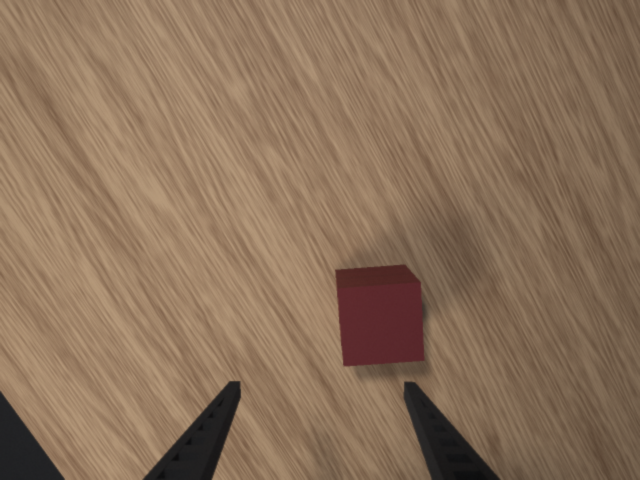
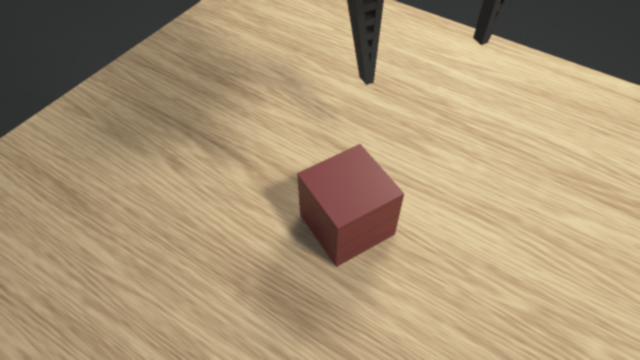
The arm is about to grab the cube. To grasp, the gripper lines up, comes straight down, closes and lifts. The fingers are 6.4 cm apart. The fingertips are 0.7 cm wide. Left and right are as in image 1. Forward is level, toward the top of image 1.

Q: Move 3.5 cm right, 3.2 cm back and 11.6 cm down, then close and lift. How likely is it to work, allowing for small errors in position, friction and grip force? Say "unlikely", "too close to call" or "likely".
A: too close to call
